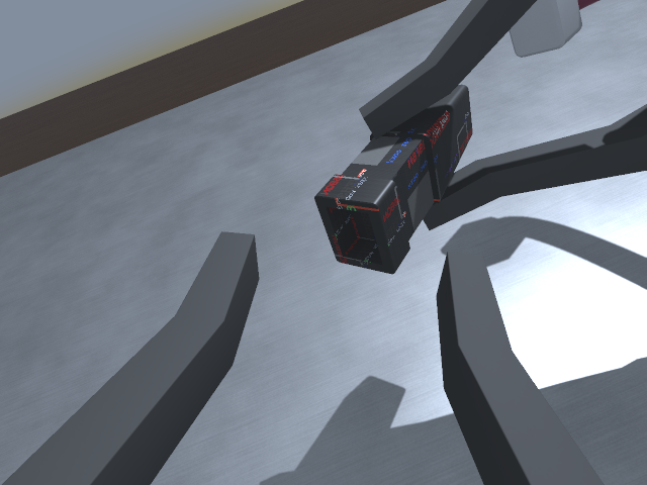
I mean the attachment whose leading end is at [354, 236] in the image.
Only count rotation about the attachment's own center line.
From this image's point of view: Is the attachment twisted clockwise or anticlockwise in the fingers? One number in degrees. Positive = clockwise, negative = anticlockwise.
20
